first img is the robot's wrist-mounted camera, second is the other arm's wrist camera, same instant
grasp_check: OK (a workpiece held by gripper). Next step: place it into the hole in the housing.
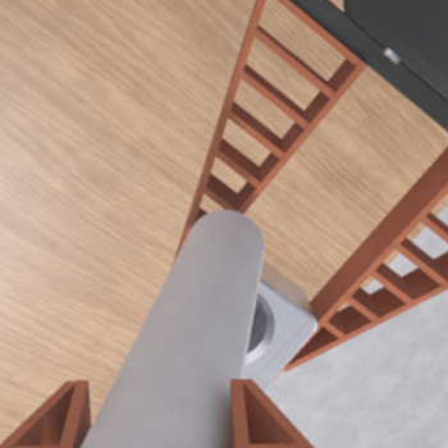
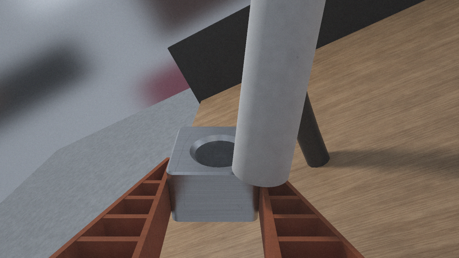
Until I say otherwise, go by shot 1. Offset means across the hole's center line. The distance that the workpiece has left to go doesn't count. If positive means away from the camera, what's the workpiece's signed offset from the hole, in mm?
-23.2 mm

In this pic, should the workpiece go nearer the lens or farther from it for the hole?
Farther

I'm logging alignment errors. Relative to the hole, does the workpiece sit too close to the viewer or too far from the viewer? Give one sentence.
It sits too close to the viewer.

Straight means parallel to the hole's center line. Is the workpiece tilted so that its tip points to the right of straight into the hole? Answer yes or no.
yes

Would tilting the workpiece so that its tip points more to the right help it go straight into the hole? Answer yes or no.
no

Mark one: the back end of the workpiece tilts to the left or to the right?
left
